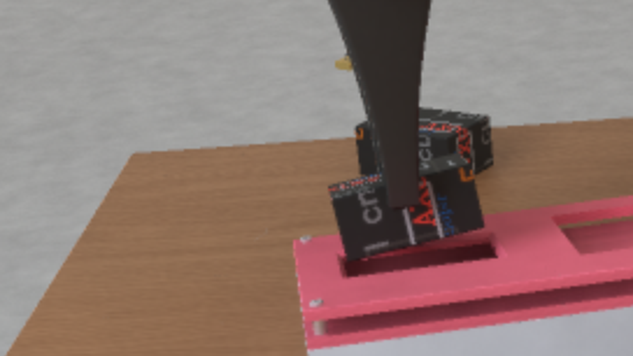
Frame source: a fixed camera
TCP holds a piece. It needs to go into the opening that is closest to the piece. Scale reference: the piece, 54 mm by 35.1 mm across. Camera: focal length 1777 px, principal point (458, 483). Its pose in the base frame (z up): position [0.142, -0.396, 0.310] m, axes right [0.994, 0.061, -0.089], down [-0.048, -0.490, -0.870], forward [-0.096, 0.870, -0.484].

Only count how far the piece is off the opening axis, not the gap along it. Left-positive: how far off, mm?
2.0 mm

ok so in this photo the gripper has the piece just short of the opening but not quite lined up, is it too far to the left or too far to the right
too far to the left

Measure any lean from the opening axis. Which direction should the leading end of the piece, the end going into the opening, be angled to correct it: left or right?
left

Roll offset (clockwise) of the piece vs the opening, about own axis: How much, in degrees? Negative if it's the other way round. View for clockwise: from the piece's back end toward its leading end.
0

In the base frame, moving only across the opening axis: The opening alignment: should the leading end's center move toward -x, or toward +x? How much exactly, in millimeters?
+x, 2.2 mm

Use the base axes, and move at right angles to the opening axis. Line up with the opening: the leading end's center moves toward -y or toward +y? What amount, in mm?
Hard to tell from this view: somewhere between 9.0 mm -y and 6.0 mm +y. A closer look or another angle would help.

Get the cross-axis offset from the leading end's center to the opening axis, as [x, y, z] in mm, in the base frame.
[2.2, -0.8, 0.2]

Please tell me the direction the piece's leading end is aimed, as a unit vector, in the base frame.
[0.15, -0.16, -0.98]

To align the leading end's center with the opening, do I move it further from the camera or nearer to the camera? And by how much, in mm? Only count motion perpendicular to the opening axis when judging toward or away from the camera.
Can't tell exactly from this view: probably between 14.0 mm nearer and 2.0 mm further. A closer look or another angle would help.

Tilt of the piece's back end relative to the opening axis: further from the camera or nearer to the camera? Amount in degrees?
Further, 2 deg

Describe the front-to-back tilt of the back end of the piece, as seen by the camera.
Leaning away from the camera

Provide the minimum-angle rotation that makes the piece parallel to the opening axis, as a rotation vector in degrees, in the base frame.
[2, 7, -1]

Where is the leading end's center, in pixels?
(412, 237)

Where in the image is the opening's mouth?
(419, 253)

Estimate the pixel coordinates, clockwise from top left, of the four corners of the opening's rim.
(341, 251), (488, 232), (502, 255), (347, 276)

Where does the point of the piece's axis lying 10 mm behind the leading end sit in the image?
(406, 212)

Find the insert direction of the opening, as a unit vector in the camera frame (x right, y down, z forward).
[0.11, 0.93, 0.36]

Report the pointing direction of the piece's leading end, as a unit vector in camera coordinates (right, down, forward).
[0.23, 0.92, 0.32]

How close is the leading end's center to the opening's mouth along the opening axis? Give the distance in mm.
6.6 mm

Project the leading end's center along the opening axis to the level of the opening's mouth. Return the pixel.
(414, 253)
